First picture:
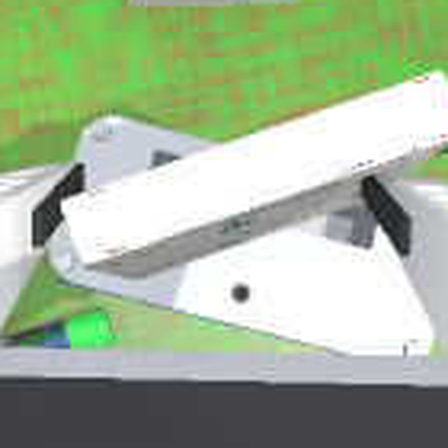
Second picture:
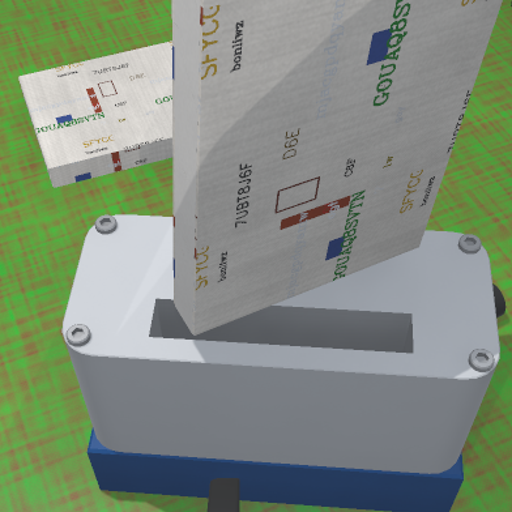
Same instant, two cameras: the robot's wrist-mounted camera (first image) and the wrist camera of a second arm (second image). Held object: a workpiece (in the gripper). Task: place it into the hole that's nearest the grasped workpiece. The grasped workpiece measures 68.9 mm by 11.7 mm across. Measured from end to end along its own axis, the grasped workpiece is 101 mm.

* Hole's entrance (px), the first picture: (263, 200)
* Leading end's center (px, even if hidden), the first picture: (246, 220)
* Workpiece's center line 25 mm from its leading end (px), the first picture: (249, 211)
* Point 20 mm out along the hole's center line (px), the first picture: (273, 191)
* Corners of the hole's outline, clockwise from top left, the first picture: (155, 149), (380, 208), (371, 250), (144, 191)
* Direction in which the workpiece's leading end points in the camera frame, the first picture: [0.00, 0.16, 0.99]
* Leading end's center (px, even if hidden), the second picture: (301, 274)
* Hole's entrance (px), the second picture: (281, 325)
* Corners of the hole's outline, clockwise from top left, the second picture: (155, 298), (411, 313), (413, 353), (148, 337)
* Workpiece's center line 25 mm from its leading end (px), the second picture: (313, 207)
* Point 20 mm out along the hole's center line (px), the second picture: (282, 278)
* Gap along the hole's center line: 11 mm
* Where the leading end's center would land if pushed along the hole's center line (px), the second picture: (299, 300)
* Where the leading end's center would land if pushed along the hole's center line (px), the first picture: (242, 224)
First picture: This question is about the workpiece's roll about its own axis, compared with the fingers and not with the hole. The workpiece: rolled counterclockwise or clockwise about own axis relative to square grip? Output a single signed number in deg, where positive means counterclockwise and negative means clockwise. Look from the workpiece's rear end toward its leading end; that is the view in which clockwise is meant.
21
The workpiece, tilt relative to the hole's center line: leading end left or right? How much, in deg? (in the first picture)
5° right
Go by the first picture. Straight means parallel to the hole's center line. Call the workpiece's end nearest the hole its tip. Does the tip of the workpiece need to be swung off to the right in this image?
No.
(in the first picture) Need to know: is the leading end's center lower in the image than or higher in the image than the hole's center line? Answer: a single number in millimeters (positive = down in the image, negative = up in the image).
7
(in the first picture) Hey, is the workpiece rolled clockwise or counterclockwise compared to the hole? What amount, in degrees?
34° counterclockwise
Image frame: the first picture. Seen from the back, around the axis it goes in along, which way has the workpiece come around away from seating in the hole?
Counterclockwise
